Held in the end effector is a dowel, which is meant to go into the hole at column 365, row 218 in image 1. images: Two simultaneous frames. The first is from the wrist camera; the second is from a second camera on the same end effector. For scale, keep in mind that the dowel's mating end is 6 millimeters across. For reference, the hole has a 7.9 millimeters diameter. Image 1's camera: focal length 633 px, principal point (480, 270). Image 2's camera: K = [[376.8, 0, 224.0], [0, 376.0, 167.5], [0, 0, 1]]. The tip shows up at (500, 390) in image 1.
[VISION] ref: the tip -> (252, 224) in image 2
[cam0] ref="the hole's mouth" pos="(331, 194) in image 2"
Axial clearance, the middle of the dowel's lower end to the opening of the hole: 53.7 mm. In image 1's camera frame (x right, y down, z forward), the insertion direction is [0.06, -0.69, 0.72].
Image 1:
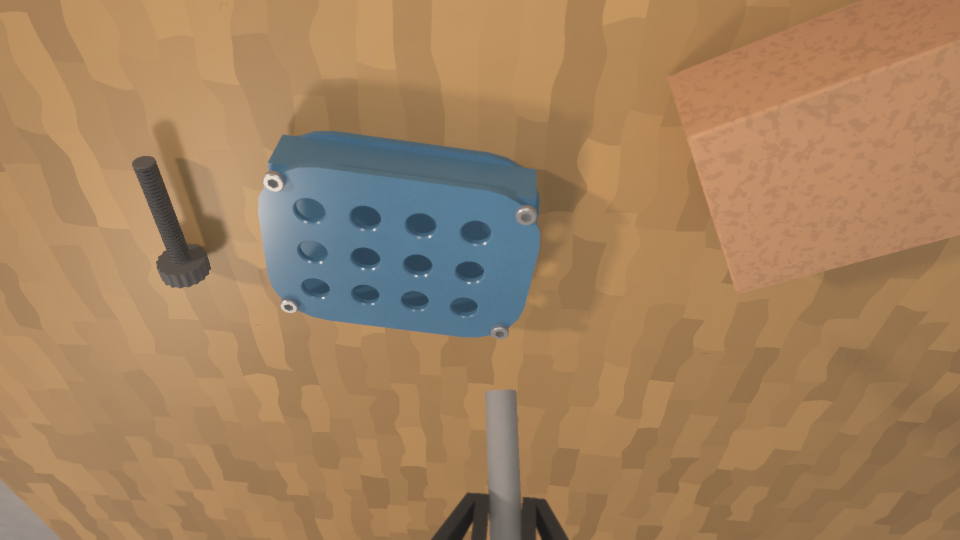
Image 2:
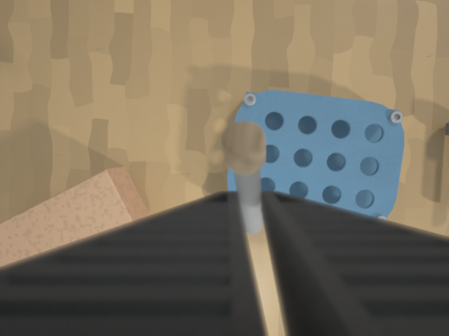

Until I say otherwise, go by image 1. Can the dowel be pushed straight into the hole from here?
Not yet. Tilt the dowel's tail end 10° to the left and 31° nearer to the camera, pivoting on its tip. Move the dowel 36 mm to the left and 9 mm further from the camera. Then guide it straight in.
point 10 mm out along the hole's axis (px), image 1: (358, 244)
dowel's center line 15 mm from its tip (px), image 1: (503, 472)
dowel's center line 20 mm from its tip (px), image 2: (249, 195)
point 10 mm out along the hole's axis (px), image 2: (337, 197)
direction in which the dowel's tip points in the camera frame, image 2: [0.10, 0.50, 0.86]
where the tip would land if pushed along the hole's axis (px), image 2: (247, 200)
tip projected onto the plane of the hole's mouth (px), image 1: (507, 215)
